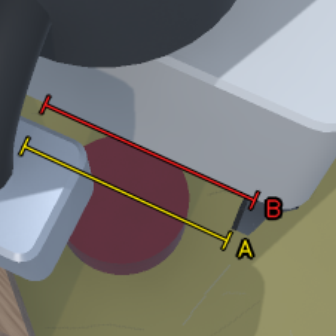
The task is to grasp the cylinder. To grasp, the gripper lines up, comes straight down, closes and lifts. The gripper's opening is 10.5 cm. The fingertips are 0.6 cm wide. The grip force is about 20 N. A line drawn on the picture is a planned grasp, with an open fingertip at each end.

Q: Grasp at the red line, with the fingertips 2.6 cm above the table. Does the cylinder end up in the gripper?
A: No.
